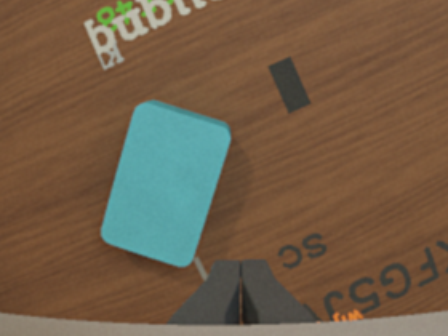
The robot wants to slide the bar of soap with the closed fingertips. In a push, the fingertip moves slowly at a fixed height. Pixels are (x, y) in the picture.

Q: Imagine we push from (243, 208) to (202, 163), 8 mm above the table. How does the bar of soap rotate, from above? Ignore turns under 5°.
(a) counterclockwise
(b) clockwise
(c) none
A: a
